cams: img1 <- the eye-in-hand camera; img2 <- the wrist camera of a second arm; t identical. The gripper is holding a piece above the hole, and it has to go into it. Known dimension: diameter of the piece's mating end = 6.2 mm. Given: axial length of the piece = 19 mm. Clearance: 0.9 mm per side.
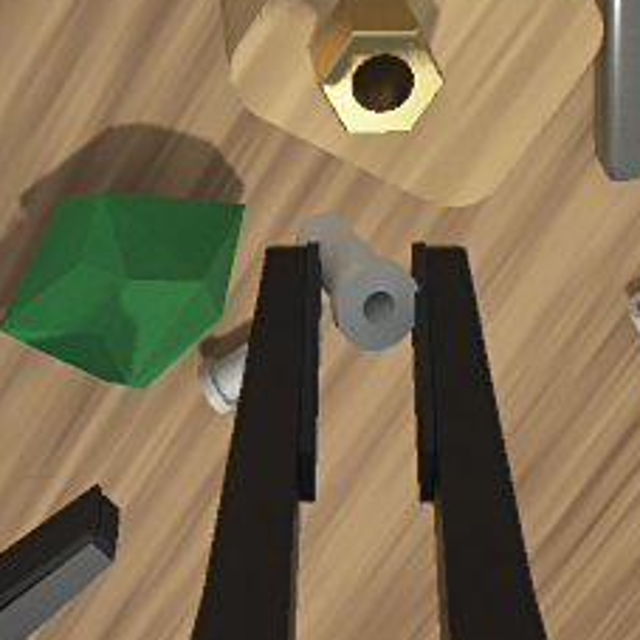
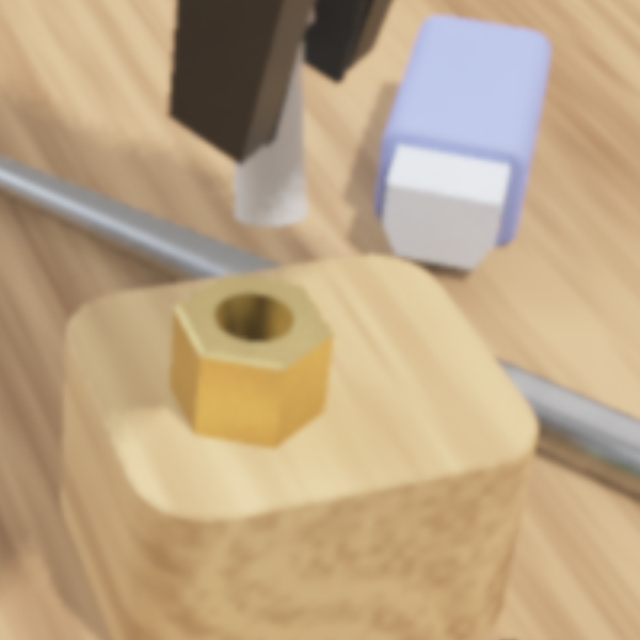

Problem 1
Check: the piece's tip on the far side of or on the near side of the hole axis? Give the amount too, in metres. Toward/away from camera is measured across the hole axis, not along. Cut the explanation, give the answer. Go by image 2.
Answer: Near side, 0.012 m
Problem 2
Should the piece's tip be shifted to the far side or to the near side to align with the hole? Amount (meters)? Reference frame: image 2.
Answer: Far side, 0.012 m
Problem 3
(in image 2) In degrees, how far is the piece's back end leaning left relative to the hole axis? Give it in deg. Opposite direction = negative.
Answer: 7
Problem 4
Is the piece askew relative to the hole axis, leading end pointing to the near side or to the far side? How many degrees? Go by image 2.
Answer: Near side, 16°
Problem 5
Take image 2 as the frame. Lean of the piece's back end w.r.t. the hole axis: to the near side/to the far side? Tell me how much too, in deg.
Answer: Far side, 16°
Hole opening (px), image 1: [382, 83]
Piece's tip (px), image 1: [322, 239]
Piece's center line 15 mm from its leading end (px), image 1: [364, 290]
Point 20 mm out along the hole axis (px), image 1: [413, 171]
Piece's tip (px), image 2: [271, 214]
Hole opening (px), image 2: [254, 317]
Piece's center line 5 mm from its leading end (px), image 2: [269, 159]
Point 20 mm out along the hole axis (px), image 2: [270, 145]
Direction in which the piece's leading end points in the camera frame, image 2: [0.04, 0.96, 0.26]
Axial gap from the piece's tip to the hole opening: 0.021 m
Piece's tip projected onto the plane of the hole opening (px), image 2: [253, 398]
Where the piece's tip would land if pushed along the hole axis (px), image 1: [302, 142]
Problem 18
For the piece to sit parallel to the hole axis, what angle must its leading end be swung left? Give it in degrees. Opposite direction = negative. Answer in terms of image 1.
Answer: -12
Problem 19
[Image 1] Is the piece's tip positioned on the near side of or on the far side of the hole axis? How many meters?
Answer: Far side, 0.005 m
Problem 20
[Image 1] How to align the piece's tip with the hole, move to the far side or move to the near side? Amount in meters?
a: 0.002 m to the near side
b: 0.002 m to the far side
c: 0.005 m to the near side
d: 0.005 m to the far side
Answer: c
